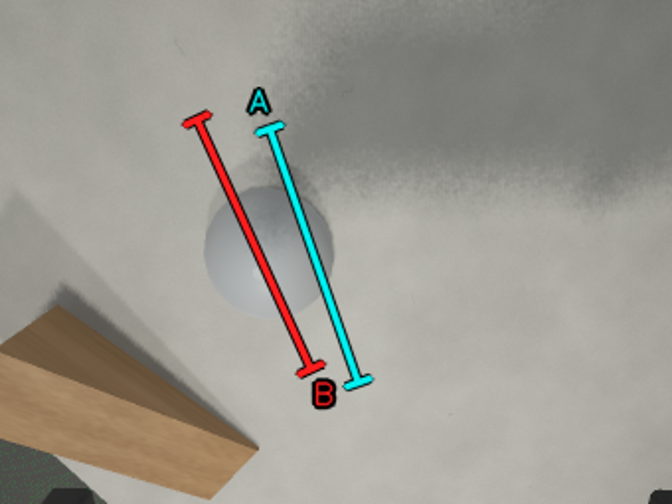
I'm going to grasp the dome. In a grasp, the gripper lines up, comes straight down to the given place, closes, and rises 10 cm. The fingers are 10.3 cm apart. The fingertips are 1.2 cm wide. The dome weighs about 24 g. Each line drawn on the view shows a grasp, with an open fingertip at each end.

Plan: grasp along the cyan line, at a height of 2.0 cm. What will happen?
A finger catches its edge, and pushes it aside.
